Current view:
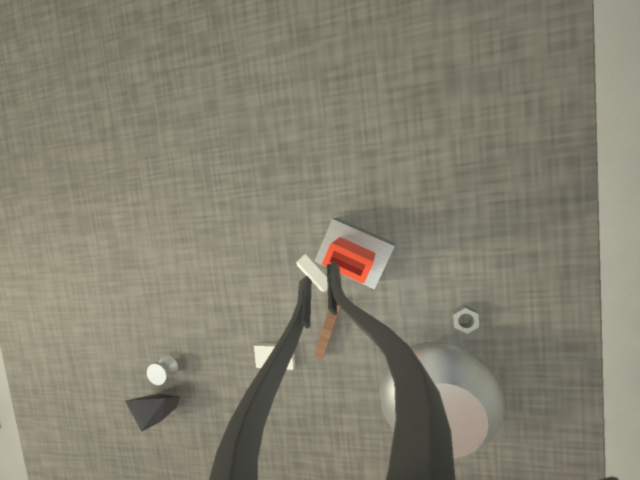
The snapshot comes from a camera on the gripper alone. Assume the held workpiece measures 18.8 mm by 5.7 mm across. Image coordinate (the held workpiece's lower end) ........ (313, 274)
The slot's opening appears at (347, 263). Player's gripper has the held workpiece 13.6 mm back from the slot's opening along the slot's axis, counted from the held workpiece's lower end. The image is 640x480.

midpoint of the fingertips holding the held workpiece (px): (319, 272)
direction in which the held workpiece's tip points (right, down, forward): [-0.05, 0.15, 0.99]
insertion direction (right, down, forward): [0.21, -0.11, 0.97]
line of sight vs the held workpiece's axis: 2 deg
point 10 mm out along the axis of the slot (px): (344, 266)
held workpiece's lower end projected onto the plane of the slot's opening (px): (318, 269)
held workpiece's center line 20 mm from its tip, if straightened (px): (303, 283)
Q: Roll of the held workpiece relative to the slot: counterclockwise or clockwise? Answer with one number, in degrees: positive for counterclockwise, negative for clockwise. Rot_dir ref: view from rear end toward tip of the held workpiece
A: -22
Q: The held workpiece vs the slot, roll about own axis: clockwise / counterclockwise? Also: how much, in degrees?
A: 22 deg clockwise
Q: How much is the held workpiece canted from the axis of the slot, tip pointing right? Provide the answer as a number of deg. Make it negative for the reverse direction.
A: -14
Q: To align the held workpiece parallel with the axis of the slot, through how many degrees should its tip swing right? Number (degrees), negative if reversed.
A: 14
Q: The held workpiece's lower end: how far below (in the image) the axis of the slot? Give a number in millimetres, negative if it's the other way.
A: 4.6
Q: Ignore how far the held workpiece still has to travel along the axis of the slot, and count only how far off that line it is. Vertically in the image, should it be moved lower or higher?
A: Higher
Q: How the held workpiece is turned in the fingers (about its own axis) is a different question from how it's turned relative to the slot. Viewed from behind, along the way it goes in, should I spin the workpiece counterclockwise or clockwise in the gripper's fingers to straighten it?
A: clockwise
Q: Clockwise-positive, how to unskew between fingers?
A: +16°
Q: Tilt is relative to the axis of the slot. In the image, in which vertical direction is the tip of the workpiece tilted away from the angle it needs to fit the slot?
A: Down
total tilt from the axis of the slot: 21 deg
